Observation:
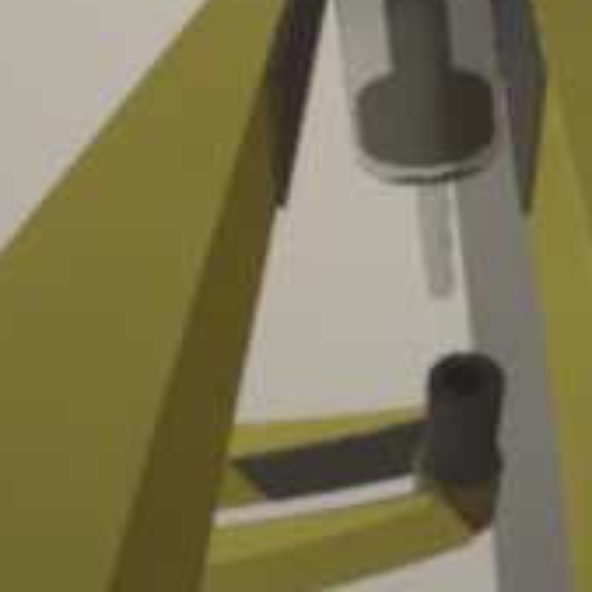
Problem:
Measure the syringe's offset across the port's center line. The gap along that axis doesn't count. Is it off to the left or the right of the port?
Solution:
left
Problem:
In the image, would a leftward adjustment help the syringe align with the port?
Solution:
No
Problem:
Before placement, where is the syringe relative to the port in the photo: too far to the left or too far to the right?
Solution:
It's too far to the left.
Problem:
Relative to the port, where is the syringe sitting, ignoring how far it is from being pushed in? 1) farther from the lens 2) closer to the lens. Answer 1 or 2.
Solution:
1
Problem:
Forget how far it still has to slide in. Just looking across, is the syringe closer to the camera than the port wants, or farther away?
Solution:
farther away
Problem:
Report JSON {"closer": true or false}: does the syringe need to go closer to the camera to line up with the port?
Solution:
{"closer": true}
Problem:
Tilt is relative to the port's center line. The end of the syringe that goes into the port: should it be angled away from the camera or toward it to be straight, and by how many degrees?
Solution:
Away from the camera, 7°
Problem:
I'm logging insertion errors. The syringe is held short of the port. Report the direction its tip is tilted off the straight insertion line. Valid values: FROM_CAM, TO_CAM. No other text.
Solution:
TO_CAM
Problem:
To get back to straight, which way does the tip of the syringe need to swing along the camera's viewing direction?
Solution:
Away from the camera
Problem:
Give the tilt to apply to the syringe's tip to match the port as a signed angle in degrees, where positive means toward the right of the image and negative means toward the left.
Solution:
-6°
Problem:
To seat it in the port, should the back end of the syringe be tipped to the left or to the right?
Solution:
right
